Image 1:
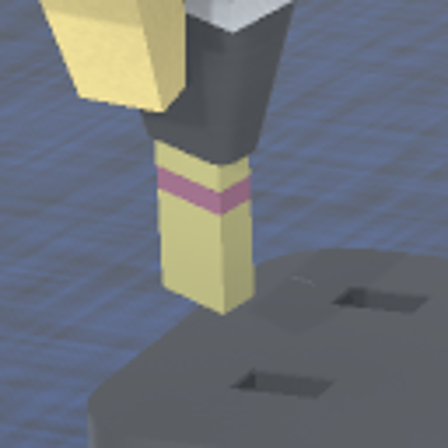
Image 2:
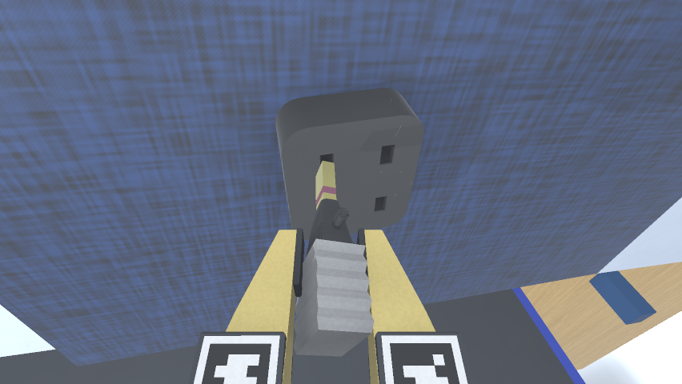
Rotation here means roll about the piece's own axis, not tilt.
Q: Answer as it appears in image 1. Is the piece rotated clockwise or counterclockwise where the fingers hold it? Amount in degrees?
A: clockwise, 18°
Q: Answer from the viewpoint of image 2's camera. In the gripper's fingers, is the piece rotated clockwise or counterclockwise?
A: clockwise
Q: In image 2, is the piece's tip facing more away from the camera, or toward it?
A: away
